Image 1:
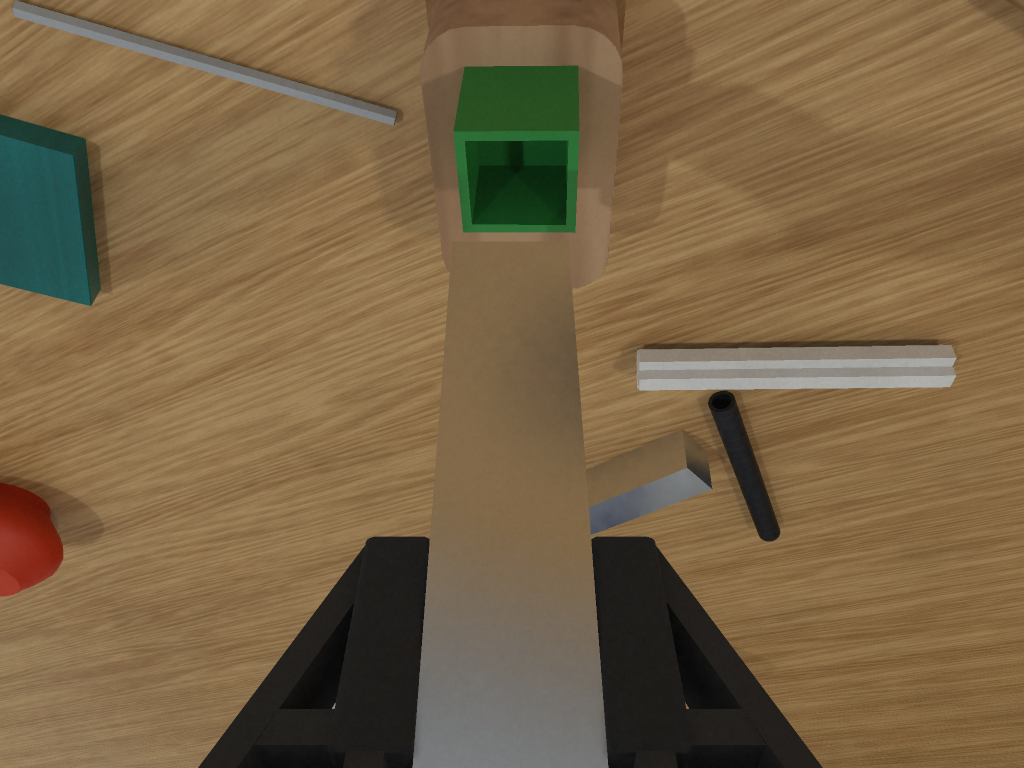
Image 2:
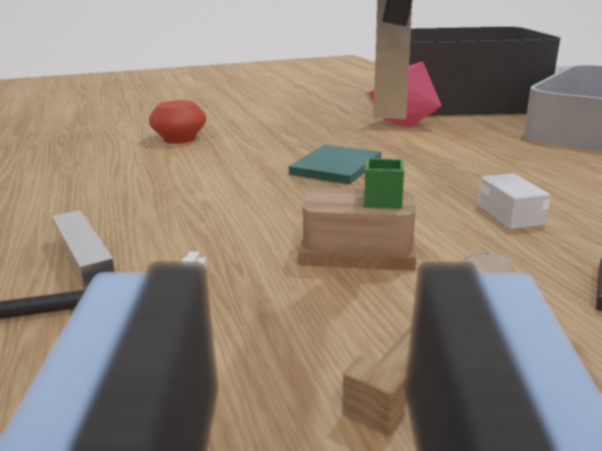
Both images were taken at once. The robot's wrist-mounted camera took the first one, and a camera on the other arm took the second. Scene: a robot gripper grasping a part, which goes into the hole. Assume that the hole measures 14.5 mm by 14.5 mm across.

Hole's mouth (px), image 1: (517, 184)
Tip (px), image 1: (510, 284)
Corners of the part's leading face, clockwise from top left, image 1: (452, 241), (568, 241), (562, 323), (458, 323)
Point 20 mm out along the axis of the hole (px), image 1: (511, 275)
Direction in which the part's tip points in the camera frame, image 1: [0.00, -0.76, 0.65]
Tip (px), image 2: (390, 113)
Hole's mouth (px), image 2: (384, 164)
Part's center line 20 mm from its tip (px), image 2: (392, 67)
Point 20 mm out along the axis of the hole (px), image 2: (386, 121)
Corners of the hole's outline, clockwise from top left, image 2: (369, 158), (400, 159), (401, 169), (368, 168)
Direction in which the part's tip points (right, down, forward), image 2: [0.03, 0.89, 0.46]
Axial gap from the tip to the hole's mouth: 2.3 cm
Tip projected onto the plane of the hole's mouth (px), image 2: (387, 164)
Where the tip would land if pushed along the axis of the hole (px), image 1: (517, 177)
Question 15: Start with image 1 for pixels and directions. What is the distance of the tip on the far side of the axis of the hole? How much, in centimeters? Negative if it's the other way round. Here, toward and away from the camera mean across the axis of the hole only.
-0.1
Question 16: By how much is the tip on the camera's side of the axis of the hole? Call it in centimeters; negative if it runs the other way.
0.1
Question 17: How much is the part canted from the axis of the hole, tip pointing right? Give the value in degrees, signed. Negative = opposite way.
-3
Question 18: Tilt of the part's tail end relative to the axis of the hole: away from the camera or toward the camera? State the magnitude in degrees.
0°
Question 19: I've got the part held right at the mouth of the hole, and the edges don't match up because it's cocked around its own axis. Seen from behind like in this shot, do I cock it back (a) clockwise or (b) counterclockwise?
b
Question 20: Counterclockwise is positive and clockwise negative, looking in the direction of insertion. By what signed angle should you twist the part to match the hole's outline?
+2°
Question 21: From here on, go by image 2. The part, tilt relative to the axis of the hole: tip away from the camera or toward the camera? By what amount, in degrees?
Away, 3°
